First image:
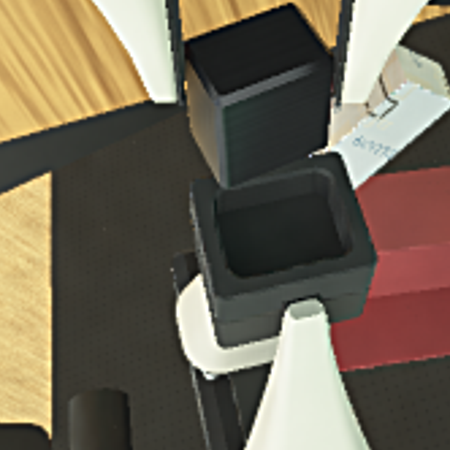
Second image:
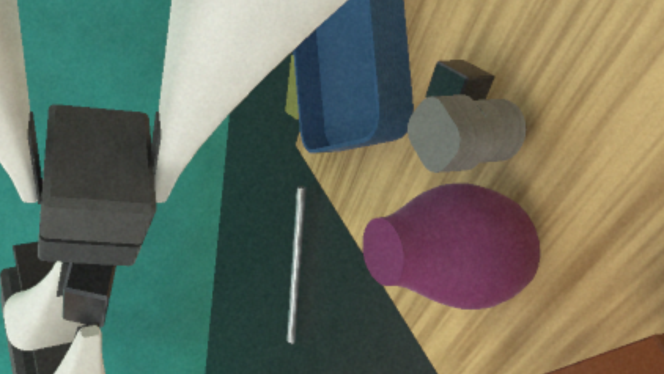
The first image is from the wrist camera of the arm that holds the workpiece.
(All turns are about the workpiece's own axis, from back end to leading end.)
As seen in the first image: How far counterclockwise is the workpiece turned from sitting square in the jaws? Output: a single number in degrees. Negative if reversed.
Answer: 26.2
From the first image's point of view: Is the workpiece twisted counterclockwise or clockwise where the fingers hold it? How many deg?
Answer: 26.2° counterclockwise
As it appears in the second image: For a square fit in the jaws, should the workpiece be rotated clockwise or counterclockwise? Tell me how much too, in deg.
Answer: 26.2° counterclockwise
